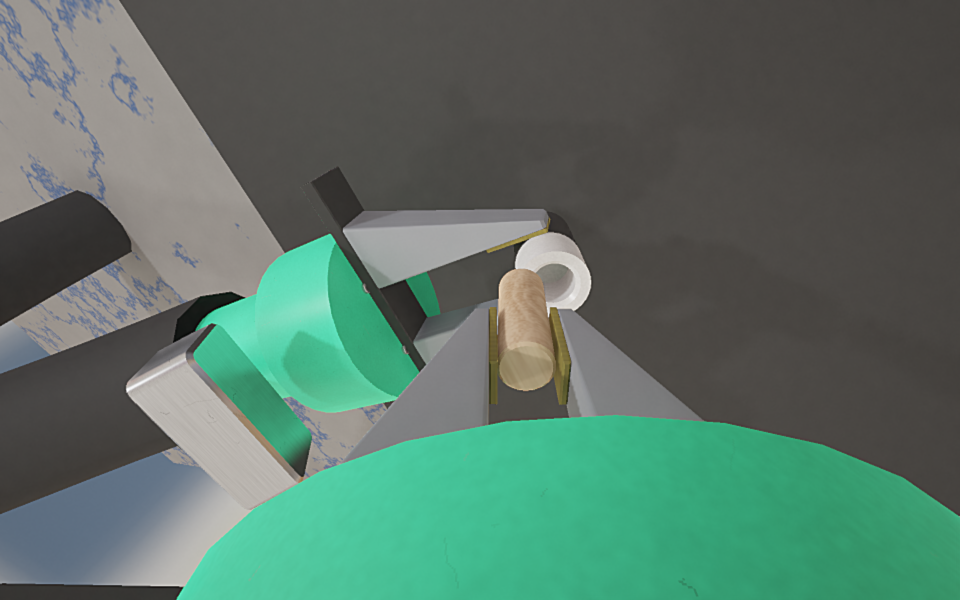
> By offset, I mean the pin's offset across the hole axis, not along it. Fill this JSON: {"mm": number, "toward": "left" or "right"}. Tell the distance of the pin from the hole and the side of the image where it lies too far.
{"mm": 10.6, "toward": "left"}
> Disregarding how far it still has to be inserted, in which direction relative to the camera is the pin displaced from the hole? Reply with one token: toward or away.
toward
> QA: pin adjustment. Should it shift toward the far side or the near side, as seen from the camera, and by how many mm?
Far side, 8.5 mm
